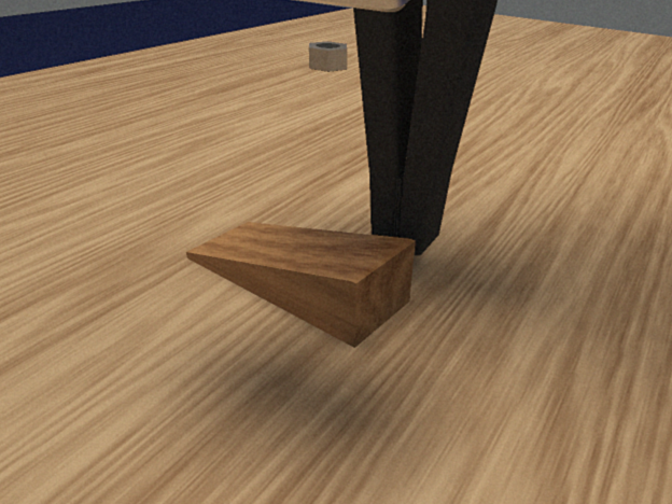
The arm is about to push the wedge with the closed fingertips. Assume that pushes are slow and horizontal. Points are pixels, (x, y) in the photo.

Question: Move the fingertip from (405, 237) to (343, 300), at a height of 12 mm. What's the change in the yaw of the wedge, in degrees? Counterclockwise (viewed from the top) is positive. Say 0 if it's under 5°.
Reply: -41
